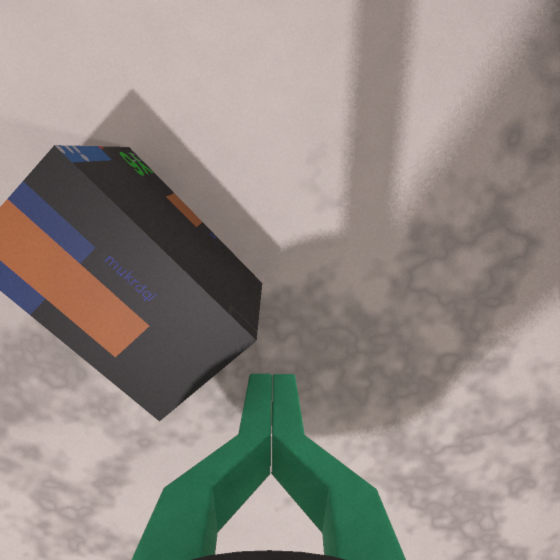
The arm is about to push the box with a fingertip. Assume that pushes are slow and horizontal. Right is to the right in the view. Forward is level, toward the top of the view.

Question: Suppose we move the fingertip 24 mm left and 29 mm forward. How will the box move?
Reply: It slides along with almost no turn.
